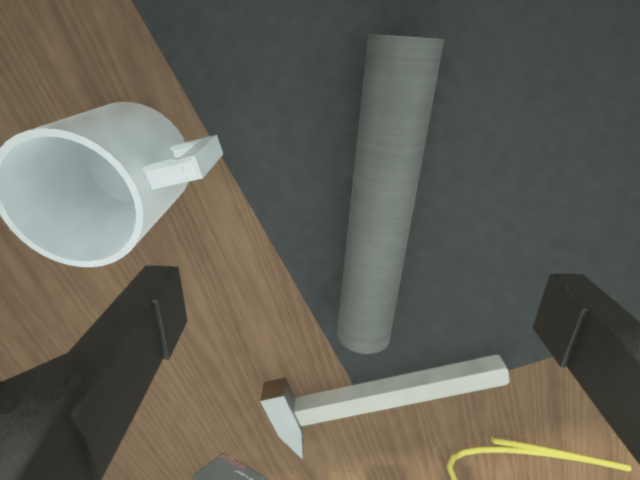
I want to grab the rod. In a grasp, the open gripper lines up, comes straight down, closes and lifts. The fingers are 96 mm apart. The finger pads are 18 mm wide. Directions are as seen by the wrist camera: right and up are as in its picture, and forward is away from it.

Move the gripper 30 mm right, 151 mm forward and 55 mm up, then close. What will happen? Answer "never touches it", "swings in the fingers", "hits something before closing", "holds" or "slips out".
holds

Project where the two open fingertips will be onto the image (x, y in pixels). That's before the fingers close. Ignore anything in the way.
(309, 177) and (459, 180)
